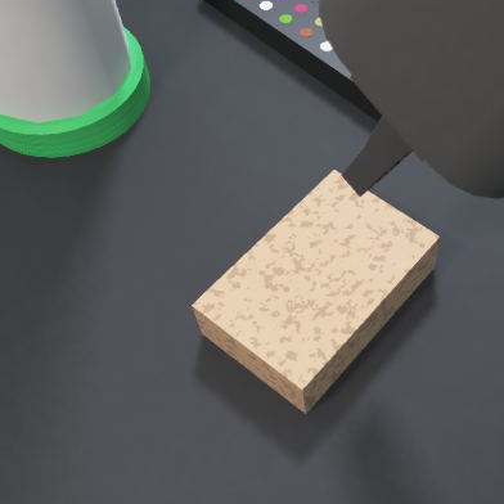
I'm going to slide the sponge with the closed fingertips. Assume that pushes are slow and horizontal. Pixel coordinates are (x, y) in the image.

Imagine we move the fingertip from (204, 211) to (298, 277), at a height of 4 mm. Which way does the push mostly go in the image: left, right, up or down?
right

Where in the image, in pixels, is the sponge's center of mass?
(320, 285)

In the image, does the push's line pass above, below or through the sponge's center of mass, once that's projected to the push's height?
Through it

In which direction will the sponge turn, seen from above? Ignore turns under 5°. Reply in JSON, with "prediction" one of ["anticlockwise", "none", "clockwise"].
{"prediction": "none"}
